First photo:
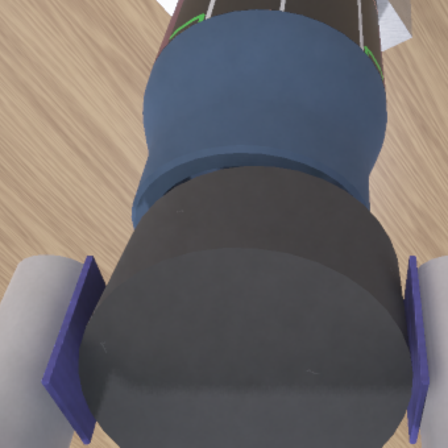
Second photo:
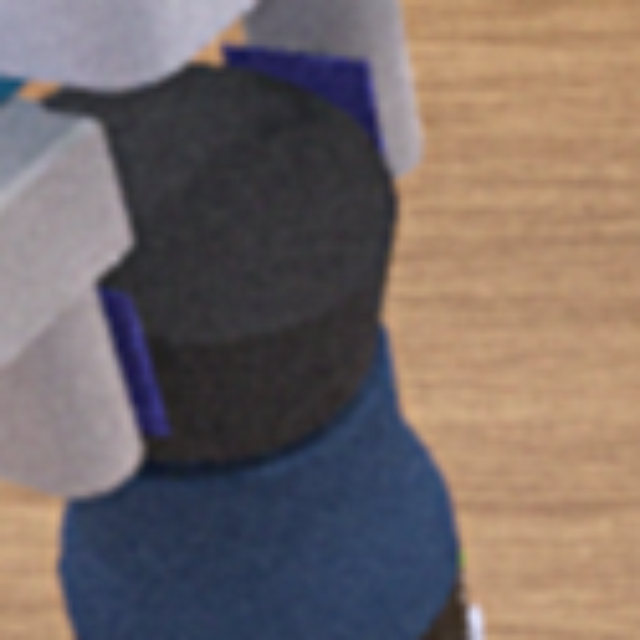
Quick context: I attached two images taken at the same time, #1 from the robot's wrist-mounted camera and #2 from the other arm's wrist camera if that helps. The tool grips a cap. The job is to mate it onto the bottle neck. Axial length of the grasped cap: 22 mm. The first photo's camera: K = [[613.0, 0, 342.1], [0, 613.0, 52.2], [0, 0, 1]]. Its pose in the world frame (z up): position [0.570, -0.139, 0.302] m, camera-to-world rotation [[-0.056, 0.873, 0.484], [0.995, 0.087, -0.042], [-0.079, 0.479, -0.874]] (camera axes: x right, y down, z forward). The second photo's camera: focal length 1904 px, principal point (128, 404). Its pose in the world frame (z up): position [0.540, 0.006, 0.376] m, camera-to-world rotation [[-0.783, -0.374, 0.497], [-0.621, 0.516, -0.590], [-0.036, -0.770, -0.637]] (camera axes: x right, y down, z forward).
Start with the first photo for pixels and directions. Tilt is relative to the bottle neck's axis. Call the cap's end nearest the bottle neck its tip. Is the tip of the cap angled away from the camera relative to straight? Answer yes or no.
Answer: yes
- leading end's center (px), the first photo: (262, 283)
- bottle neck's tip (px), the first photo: (252, 232)
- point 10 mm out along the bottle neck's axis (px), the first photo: (246, 276)
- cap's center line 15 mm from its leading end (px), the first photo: (252, 347)
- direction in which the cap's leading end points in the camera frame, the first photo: [0.00, -0.36, 0.93]
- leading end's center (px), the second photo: (181, 314)
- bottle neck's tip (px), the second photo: (214, 365)
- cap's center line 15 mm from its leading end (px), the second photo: (186, 231)
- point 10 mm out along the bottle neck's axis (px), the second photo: (201, 308)
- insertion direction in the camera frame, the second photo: [0.21, 0.76, 0.61]
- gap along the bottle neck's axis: 11.1 mm
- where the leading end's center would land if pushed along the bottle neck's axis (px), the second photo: (196, 378)
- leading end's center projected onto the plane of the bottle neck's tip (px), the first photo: (268, 235)
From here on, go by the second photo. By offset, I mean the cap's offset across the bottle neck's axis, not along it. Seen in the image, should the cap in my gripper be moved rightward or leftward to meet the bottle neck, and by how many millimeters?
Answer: Rightward, 2.8 mm
